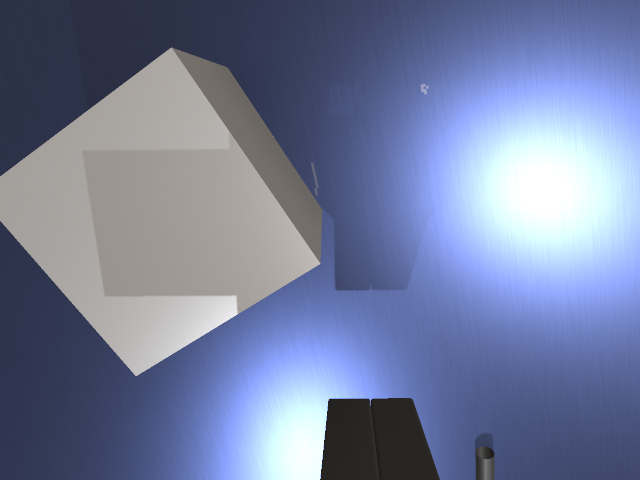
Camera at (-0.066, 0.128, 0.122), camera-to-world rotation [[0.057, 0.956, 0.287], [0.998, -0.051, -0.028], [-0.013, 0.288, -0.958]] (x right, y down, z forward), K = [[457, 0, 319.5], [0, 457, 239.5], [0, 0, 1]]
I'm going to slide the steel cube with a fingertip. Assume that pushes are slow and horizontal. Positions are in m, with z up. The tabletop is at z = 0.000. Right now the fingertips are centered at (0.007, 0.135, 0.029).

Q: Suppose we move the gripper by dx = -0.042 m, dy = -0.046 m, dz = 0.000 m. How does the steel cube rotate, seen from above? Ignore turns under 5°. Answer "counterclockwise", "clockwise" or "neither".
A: clockwise
